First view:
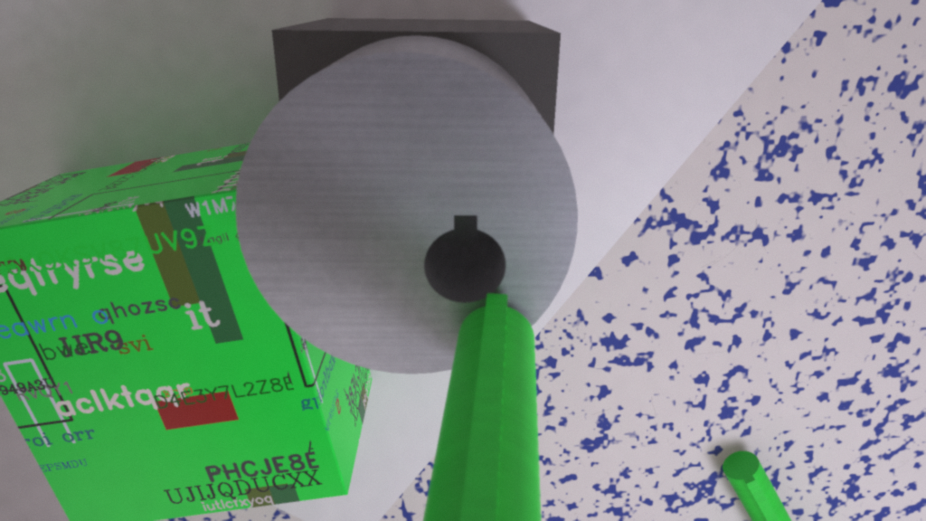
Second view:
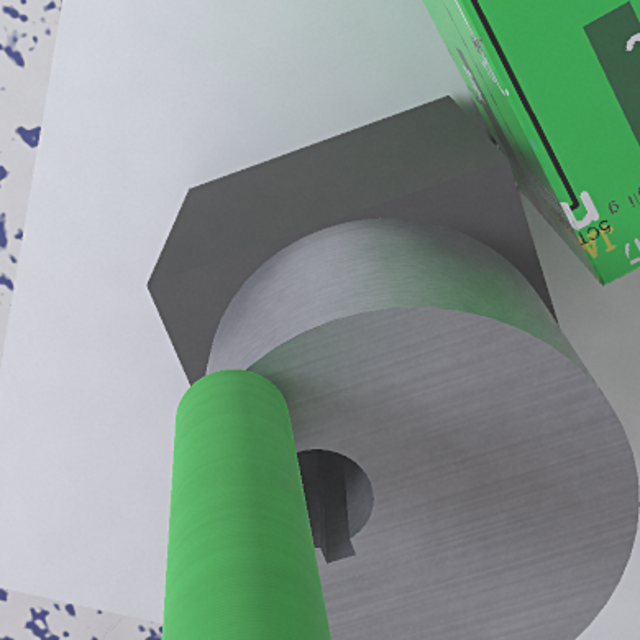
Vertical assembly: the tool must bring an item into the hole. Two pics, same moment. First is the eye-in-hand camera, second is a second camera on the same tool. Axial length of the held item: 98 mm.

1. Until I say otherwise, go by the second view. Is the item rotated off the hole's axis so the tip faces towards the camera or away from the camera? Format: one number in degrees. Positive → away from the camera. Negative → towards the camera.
2
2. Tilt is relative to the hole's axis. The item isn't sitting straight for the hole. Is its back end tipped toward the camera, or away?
Toward
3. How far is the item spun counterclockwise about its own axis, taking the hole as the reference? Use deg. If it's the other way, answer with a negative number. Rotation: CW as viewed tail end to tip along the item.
1
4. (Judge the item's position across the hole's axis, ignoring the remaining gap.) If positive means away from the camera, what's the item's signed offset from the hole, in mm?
-14.1 mm
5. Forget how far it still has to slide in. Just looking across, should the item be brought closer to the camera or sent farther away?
farther away
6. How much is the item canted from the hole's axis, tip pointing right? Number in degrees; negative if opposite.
-6
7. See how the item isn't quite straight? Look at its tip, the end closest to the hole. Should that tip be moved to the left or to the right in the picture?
Right
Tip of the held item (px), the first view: (496, 339)
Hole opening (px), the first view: (465, 266)
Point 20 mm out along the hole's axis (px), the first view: (466, 307)
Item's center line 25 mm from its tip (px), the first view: (491, 401)
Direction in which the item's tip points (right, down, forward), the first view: [0.09, -0.39, 0.92]
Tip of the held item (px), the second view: (232, 421)
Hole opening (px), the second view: (316, 499)
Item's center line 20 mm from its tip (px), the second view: (236, 488)
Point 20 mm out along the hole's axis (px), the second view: (319, 577)
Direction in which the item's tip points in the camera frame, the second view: [-0.07, -0.28, 0.96]
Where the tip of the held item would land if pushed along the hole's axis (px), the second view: (233, 418)
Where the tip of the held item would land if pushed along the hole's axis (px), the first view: (496, 336)
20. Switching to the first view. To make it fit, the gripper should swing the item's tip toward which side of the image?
Left
